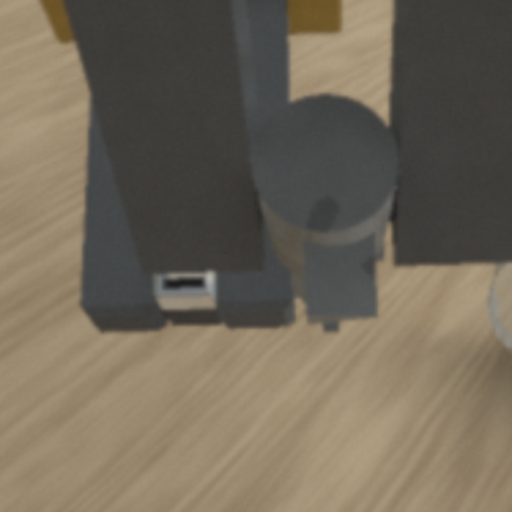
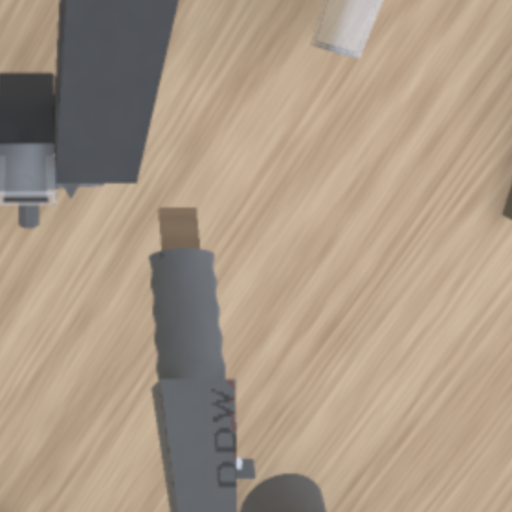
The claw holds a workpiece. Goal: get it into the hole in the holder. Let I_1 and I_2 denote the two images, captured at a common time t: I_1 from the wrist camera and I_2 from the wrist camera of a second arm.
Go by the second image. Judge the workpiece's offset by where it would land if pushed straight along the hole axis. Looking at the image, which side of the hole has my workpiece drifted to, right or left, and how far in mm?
Right, 25 mm

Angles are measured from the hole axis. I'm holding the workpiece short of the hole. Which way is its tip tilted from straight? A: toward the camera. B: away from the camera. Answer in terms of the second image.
A

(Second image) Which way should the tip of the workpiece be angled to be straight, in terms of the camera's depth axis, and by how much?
Away from the camera, 5°

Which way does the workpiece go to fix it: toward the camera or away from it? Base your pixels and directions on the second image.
Toward the camera, 5 mm.

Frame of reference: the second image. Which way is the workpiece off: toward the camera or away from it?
Away from the camera, 5 mm.

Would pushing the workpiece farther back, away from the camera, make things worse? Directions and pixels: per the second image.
Yes
